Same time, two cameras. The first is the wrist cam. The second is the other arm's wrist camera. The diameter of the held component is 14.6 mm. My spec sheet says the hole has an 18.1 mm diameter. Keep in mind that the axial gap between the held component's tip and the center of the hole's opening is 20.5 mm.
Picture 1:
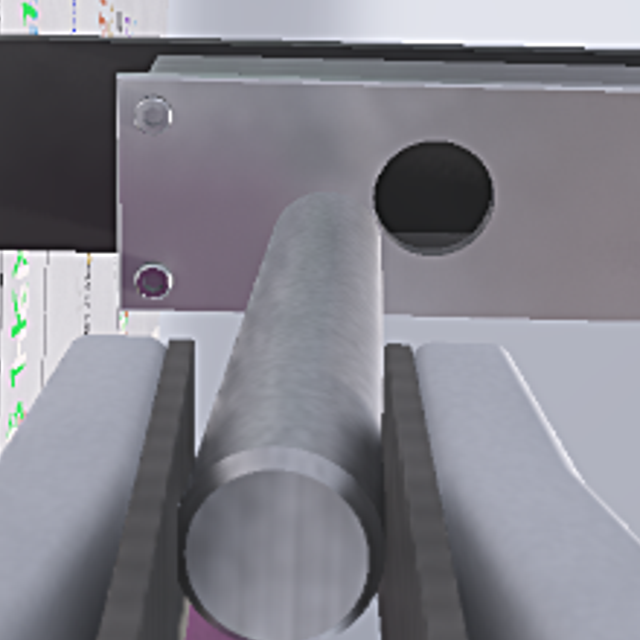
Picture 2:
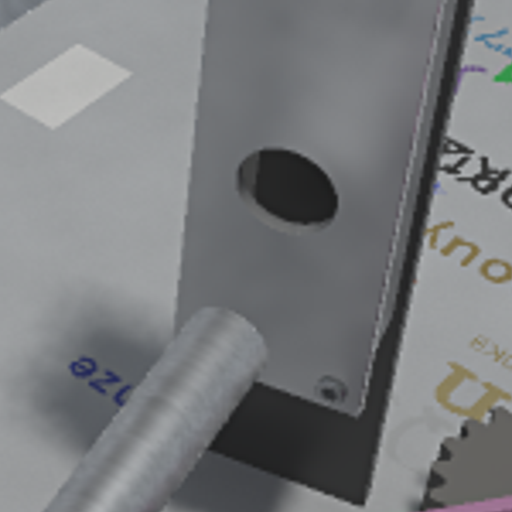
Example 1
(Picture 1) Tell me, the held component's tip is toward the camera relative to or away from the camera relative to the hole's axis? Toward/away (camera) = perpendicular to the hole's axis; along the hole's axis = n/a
toward

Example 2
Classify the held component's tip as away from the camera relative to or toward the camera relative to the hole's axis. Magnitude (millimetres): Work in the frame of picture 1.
3.6 mm toward

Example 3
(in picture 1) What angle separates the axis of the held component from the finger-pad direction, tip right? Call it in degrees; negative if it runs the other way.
3

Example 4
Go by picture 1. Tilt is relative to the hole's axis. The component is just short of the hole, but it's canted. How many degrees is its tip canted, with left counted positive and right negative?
-2°

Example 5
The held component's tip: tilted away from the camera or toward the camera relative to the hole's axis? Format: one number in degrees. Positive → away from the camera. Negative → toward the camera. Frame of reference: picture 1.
7

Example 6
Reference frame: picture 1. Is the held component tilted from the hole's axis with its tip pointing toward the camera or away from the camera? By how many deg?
7 deg away

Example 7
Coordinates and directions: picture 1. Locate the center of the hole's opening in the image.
(433, 198)

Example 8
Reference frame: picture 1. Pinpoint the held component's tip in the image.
(326, 243)

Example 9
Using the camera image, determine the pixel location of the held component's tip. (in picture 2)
(232, 336)

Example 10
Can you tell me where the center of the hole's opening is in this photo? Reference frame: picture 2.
(286, 192)

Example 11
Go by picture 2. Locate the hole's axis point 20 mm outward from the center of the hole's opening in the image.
(243, 264)

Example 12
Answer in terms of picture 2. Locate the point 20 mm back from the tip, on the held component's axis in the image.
(173, 415)

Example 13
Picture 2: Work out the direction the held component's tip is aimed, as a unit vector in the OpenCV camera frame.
[0.55, -0.58, 0.60]

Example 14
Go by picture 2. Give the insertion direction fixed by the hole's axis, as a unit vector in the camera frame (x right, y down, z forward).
[0.45, -0.57, 0.68]

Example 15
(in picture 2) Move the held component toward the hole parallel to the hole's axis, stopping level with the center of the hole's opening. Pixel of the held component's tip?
(274, 261)

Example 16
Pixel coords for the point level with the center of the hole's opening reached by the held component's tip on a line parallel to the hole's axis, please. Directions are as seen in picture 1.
(324, 194)

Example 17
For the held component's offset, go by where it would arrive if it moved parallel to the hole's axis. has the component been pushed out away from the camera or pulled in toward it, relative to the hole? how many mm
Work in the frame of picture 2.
pushed out away from the camera, 15.8 mm

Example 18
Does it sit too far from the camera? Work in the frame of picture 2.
Yes.
